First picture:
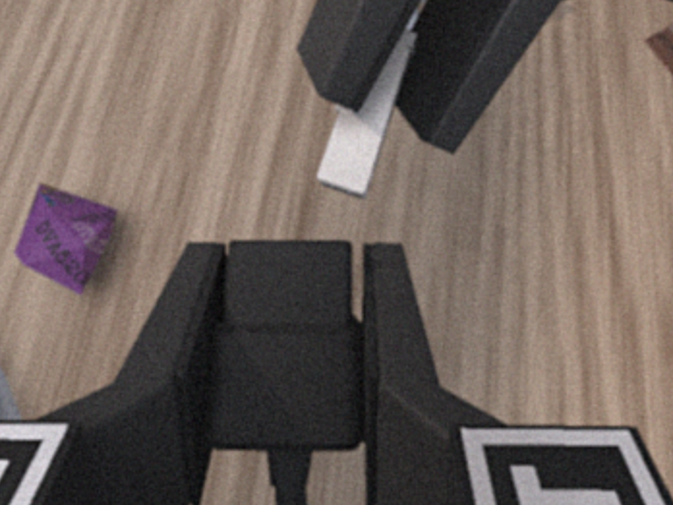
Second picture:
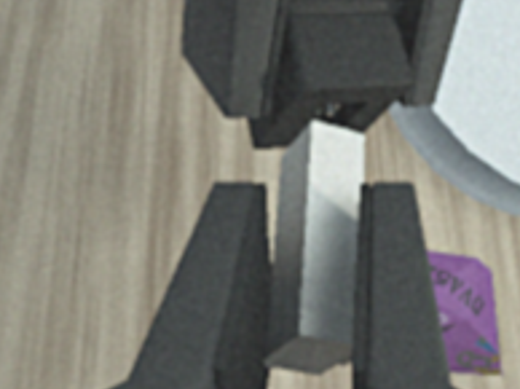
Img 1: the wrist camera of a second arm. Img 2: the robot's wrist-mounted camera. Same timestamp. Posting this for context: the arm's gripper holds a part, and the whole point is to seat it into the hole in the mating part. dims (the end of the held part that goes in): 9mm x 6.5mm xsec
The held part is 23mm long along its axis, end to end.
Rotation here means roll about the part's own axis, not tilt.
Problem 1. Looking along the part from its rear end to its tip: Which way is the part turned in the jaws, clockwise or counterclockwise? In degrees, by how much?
Clockwise, 29 degrees
